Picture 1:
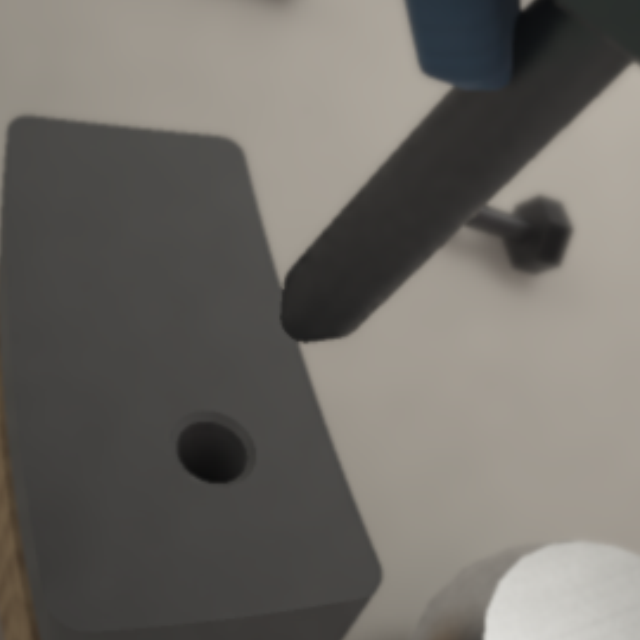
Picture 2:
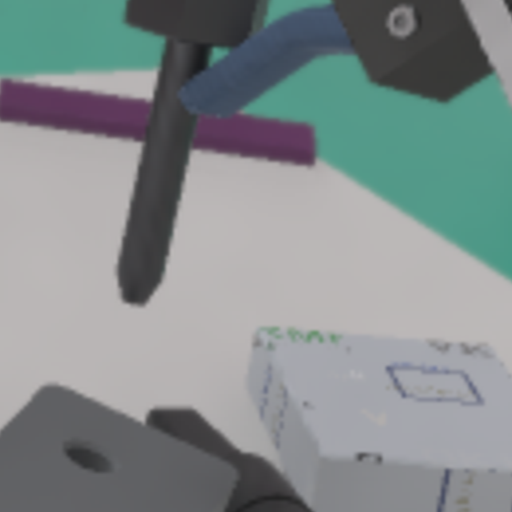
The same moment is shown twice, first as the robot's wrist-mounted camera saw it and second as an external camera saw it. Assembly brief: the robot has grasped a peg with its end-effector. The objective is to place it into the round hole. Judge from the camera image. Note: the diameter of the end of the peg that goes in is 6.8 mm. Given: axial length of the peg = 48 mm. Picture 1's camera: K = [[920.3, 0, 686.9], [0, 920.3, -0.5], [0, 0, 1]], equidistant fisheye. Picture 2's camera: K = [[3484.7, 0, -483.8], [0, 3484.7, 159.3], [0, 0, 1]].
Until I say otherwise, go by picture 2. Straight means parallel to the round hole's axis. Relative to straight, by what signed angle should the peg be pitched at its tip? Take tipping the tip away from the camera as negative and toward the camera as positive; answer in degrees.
-11°
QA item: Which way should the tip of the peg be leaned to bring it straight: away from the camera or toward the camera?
The tip should be leaned 11° away from the camera.
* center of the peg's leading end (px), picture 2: (133, 302)
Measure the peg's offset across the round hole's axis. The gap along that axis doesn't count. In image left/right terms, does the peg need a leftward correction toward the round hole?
No
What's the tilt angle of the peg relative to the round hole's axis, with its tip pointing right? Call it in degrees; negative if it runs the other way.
9
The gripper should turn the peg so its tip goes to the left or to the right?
So the tip goes to the left.
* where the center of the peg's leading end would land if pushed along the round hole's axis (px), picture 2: (79, 441)
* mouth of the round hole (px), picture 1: (213, 448)
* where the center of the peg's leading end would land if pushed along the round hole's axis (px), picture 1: (246, 470)
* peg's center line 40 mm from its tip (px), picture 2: (192, 30)
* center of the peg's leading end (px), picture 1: (299, 323)
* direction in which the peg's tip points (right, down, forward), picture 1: [-0.68, 0.66, 0.31]
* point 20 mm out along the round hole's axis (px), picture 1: (250, 325)
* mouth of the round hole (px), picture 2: (90, 456)
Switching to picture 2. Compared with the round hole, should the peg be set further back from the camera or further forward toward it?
Further forward
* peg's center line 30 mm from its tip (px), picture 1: (529, 85)
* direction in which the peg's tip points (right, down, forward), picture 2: [-0.17, 0.96, 0.21]
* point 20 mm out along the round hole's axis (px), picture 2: (136, 338)
